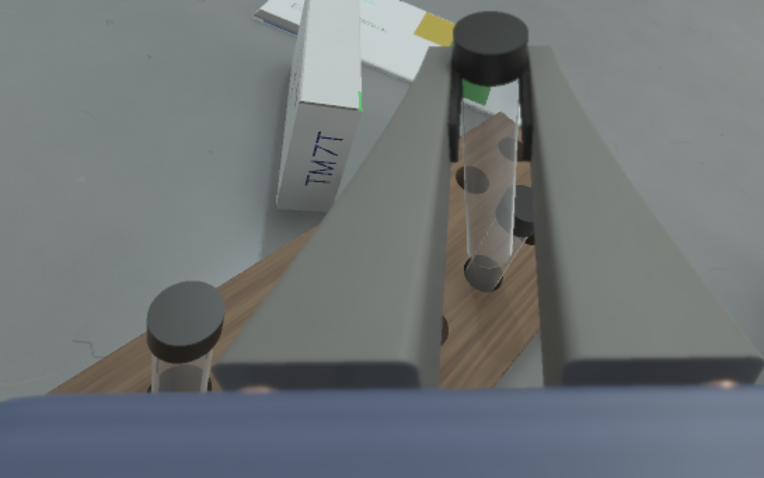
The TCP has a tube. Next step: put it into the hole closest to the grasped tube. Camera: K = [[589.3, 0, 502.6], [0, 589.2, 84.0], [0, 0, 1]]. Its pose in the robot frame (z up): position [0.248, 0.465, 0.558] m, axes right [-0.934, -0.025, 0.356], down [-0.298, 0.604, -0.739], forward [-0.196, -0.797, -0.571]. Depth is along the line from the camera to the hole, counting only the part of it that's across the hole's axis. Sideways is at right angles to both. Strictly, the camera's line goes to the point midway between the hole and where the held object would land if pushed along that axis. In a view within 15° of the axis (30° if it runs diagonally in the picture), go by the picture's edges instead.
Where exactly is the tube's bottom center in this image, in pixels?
(489, 250)
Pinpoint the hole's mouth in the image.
(426, 327)
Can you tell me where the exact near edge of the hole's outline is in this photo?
(414, 346)
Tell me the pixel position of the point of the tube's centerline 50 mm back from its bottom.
(490, 72)
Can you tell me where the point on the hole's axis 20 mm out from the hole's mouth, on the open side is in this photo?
(449, 285)
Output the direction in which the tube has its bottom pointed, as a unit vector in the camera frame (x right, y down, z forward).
[-0.02, 0.77, 0.63]
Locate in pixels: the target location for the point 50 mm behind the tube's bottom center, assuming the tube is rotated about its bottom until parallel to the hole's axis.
(588, 83)
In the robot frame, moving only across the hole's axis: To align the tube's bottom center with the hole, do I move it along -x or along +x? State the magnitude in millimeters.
+x, 3.8 mm
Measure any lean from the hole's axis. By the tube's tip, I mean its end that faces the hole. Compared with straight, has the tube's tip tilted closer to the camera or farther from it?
Farther from the camera.
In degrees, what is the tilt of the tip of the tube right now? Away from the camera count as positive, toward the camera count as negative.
+10°
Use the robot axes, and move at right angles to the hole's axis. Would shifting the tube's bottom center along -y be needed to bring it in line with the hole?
yes
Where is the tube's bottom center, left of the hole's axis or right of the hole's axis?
right
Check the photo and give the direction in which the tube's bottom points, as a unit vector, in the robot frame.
[-0.34, -0.04, -0.94]
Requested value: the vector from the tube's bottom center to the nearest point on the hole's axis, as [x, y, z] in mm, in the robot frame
[3.8, -1.0, 0.0]
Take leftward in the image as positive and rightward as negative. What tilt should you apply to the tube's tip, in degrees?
18°
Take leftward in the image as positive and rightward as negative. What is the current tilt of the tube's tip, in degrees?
-18°
